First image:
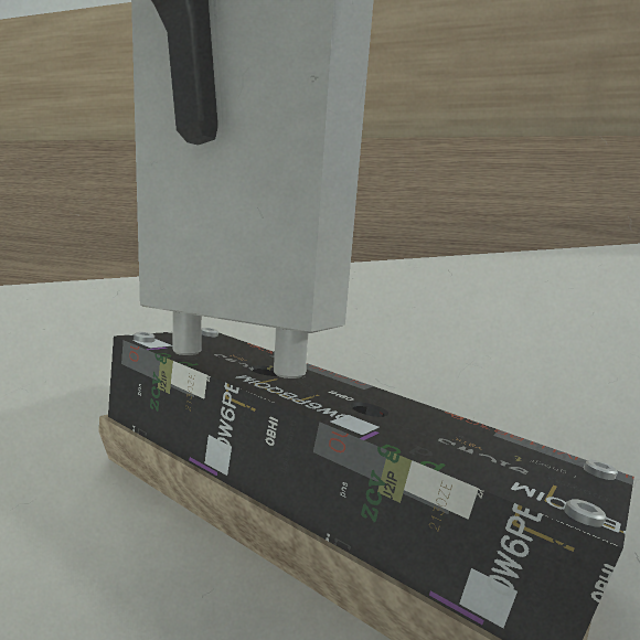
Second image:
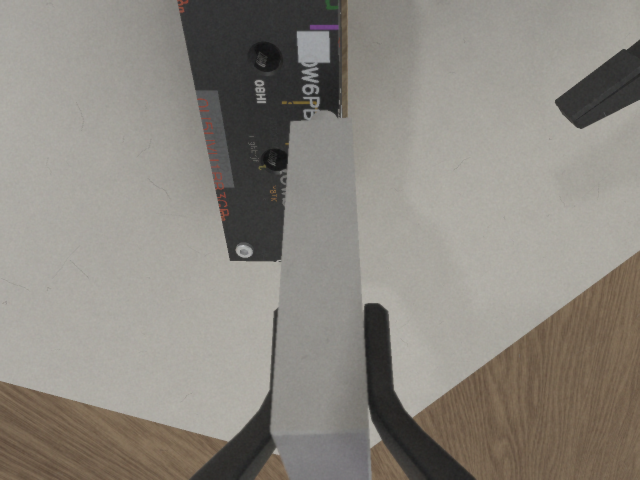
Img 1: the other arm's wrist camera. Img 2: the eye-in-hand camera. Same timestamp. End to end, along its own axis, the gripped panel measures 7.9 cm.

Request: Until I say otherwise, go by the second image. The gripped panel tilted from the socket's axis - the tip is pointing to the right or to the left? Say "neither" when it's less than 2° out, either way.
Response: Left

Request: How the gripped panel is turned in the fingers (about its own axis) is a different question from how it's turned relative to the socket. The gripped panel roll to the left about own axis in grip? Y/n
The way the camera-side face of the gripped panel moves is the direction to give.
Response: Yes

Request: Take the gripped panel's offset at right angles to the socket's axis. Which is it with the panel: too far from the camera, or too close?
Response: Too far from the camera, 10 mm.

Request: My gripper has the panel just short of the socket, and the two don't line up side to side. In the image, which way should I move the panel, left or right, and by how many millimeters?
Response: Left, 16 mm

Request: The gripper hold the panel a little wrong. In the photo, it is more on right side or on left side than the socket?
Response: Right side

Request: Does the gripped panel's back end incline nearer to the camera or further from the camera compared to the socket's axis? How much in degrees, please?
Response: 6° further

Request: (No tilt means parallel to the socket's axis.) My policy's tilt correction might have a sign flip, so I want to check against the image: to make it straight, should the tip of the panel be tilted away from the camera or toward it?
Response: The tip should be tilted away from the camera.

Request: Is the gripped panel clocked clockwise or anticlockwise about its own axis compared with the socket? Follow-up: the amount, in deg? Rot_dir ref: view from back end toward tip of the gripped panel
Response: 3° anticlockwise

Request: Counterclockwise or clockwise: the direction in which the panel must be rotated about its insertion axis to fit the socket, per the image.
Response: clockwise
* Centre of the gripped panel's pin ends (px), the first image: (234, 363)
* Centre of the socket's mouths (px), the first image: (314, 388)
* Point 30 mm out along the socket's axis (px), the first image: (341, 255)
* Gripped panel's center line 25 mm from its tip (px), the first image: (237, 243)
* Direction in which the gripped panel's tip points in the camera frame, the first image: [-0.05, 0.96, 0.28]
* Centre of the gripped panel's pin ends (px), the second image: (328, 165)
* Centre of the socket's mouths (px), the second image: (270, 114)
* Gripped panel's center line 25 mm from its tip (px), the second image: (329, 238)
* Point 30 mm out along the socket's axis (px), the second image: (253, 187)
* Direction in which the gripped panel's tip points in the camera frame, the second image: [0.00, -0.75, 0.66]
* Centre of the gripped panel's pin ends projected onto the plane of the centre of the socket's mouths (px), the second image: (329, 156)
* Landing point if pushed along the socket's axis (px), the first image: (232, 380)

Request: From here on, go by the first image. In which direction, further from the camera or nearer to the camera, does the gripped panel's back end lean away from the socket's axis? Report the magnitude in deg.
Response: 1° further

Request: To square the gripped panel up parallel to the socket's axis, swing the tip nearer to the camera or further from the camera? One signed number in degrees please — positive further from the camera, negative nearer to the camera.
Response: 1

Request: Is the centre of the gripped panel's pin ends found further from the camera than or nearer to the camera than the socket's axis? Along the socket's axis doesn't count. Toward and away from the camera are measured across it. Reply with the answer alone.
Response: Nearer
